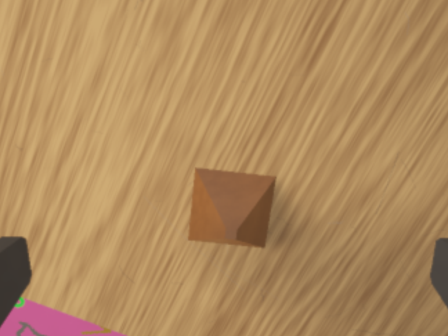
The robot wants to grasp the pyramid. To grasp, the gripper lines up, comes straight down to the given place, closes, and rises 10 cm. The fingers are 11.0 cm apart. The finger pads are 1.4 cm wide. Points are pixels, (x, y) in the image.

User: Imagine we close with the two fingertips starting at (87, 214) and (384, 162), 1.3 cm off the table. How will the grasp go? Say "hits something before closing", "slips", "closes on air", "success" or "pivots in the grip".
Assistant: slips
